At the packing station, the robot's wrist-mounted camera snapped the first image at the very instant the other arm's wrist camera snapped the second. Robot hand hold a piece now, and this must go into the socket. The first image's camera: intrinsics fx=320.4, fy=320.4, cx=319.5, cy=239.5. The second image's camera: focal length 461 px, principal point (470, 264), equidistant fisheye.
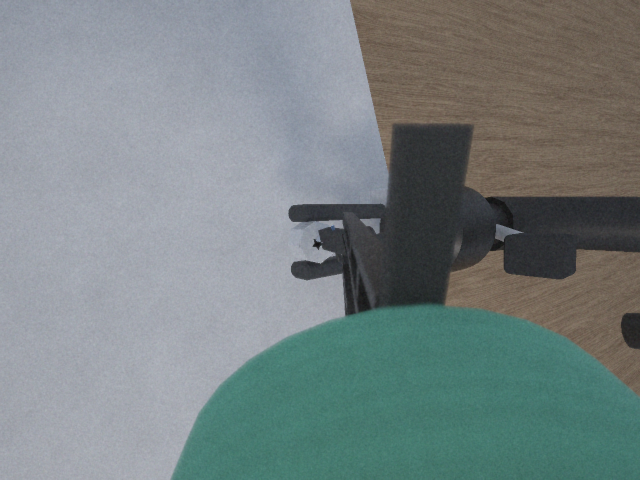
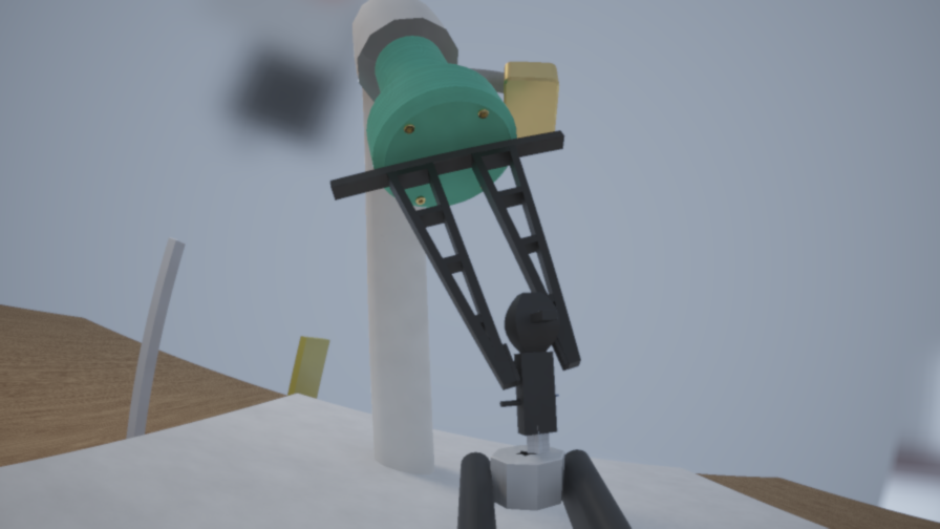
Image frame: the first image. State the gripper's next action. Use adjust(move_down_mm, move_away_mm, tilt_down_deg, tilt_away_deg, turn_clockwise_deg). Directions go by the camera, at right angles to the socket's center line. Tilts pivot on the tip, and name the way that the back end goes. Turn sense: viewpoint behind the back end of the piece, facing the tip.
adjust(4.0, -1.0, -3, 4, 8)
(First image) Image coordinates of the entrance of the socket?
(317, 243)
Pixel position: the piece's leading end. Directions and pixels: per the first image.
(320, 237)
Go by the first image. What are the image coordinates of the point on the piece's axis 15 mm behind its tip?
(332, 239)
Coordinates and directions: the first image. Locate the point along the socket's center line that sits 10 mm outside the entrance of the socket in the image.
(326, 244)
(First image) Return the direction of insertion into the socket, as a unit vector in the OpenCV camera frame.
[-0.50, -0.06, 0.86]
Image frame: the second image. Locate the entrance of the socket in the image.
(526, 453)
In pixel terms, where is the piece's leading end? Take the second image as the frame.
(538, 451)
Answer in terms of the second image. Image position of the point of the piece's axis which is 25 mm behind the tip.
(534, 377)
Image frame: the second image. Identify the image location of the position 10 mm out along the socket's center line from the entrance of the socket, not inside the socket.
(526, 424)
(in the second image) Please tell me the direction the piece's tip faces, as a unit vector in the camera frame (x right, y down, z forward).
[0.05, 0.98, -0.22]
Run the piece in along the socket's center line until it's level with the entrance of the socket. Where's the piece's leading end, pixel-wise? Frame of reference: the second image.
(538, 453)
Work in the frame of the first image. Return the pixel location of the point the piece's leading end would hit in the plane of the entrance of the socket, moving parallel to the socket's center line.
(320, 236)
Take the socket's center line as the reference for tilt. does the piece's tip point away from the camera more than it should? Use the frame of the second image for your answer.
no
